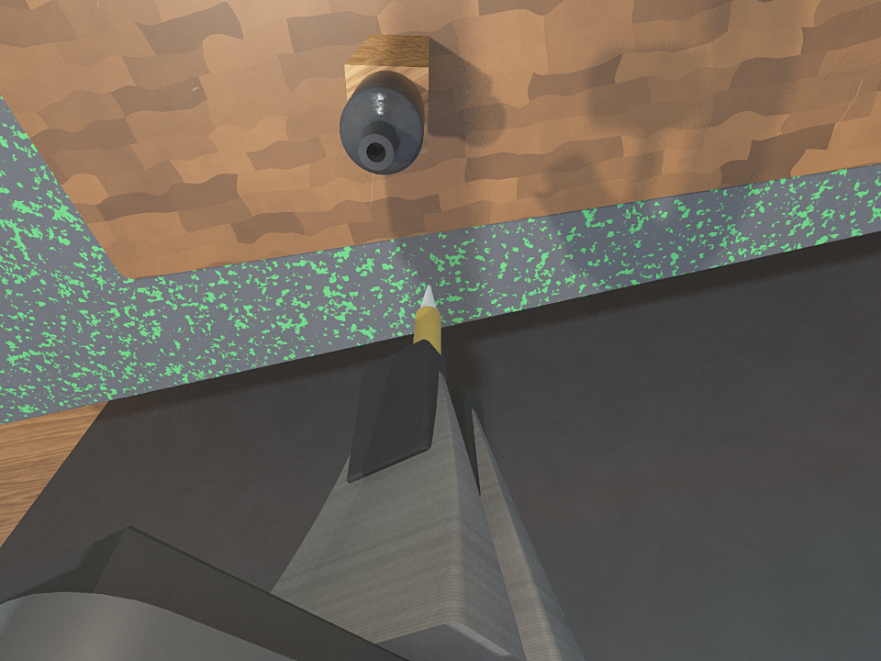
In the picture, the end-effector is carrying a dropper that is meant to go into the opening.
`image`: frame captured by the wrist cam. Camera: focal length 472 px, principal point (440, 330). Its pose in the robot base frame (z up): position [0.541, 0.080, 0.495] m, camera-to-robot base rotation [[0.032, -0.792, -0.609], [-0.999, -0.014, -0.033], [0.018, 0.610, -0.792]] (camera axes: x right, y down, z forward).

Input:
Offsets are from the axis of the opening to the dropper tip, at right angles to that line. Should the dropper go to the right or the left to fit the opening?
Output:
It should go to the left.

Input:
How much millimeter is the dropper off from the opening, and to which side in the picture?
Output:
24.8 mm to the right

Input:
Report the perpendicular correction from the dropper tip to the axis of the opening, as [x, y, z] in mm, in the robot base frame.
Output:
[35.4, 20.6, 0.0]

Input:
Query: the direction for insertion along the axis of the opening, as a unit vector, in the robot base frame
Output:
[0.00, 0.00, -1.00]

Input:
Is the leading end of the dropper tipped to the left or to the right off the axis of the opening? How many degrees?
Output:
1° right

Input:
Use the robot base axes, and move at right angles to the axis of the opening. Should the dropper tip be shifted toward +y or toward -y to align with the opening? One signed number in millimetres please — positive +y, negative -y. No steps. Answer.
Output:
20.6

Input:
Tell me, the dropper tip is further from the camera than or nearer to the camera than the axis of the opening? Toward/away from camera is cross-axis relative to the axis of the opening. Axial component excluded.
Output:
further

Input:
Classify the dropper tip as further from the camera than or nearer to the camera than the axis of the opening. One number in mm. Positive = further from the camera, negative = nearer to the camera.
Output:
32.6

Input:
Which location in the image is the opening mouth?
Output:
(376, 152)

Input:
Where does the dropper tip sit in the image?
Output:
(428, 286)

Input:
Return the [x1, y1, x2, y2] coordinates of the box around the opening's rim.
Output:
[366, 142, 385, 162]

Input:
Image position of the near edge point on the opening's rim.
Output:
(376, 142)

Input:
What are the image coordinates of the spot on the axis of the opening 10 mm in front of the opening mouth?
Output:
(373, 161)

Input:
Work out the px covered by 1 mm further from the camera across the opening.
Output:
2.7

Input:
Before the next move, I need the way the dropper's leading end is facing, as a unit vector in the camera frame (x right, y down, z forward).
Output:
[0.00, -0.59, 0.80]

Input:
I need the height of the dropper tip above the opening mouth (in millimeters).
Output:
37.9

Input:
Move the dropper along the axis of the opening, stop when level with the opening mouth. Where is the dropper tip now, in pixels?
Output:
(429, 238)

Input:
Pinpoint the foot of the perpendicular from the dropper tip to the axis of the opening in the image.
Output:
(365, 190)
